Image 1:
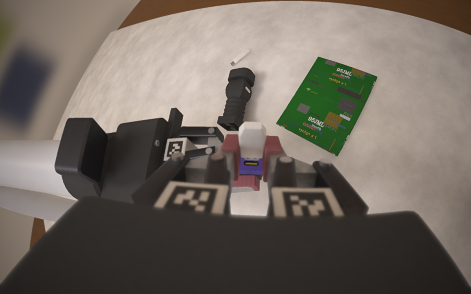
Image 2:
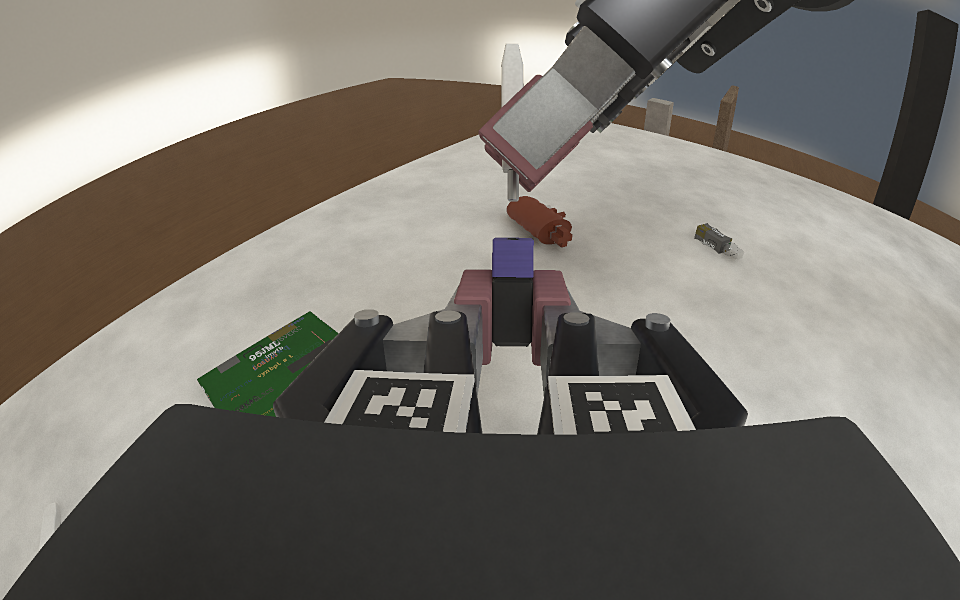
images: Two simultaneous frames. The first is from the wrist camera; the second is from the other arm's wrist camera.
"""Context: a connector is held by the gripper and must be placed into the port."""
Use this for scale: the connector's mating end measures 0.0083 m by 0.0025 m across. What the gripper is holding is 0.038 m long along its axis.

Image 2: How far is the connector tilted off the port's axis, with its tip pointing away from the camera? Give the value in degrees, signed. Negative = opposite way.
0
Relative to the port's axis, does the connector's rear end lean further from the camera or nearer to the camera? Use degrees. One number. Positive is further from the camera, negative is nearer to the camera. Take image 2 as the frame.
0
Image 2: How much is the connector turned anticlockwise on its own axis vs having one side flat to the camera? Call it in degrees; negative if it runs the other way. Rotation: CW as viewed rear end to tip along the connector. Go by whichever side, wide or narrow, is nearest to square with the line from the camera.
0
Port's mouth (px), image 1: x=251, y=163
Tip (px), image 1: x=251, y=158
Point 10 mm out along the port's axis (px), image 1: x=251, y=157
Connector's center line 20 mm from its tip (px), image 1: x=252, y=143
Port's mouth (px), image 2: x=513, y=238
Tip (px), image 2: x=513, y=200
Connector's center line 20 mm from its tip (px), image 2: x=512, y=116
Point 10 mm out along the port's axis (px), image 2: x=513, y=195
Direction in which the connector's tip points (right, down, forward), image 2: [0.00, 0.98, 0.18]
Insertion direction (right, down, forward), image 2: [0.00, 0.98, 0.18]
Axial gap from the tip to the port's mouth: 8.9 mm
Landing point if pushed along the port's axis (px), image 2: x=513, y=238
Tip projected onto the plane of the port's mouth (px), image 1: x=251, y=163
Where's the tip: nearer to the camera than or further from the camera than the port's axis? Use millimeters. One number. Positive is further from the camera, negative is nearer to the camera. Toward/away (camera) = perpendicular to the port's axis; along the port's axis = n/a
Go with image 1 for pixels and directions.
0.0
